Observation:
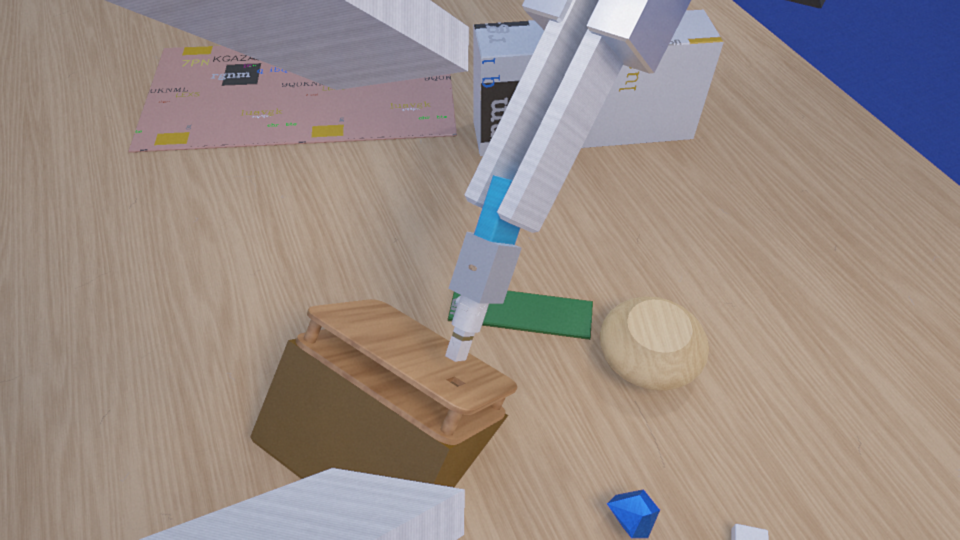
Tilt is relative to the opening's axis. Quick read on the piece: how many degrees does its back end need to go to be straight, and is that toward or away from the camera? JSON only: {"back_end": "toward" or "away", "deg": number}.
{"back_end": "toward", "deg": 2}
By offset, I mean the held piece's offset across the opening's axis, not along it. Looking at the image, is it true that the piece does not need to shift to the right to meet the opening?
No
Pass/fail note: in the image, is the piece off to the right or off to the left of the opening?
Off to the left
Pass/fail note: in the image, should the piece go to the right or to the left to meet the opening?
To the right
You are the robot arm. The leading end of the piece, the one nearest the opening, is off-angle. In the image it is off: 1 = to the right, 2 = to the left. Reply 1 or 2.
1
